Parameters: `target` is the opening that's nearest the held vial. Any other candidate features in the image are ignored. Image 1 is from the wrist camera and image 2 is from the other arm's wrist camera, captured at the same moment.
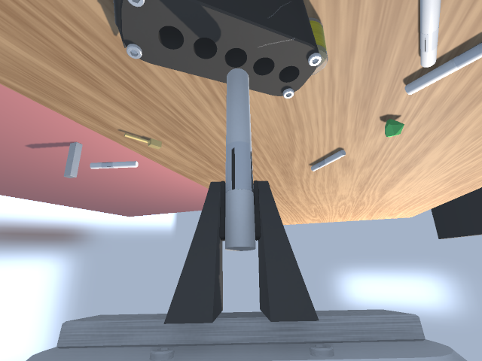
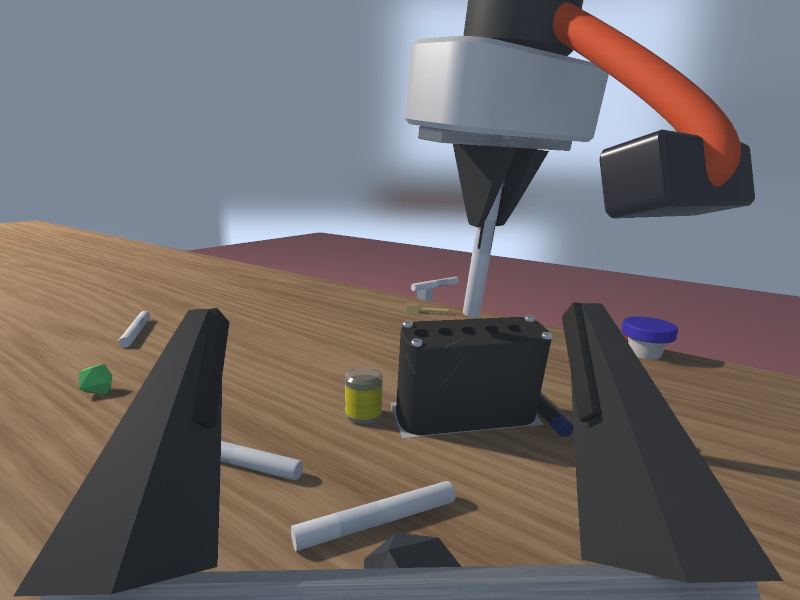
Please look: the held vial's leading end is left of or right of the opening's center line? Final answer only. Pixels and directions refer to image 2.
Left
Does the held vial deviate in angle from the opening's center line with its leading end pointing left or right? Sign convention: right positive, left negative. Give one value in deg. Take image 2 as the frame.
-2
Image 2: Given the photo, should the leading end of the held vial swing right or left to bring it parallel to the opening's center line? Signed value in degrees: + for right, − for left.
+2
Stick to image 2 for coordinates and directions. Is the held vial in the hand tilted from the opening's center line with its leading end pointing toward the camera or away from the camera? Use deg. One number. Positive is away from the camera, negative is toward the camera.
-2
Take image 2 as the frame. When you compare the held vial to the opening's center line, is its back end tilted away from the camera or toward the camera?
Away
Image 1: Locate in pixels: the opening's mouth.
(235, 58)
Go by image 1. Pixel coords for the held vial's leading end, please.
(237, 76)
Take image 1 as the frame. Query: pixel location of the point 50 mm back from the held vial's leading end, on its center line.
(239, 174)
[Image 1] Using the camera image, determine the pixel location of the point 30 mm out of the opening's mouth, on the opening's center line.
(240, 108)
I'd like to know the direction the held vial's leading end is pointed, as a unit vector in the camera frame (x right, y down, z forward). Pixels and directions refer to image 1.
[-0.02, -0.91, 0.41]
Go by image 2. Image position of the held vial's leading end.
(471, 314)
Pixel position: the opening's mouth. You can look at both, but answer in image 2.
(470, 330)
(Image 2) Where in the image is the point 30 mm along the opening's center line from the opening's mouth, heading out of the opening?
(476, 284)
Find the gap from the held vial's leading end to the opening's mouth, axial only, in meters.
0.0104 m
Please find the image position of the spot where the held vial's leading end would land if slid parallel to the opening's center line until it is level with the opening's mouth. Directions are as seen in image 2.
(469, 329)
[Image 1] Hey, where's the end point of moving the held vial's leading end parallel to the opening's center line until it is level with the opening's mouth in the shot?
(236, 60)
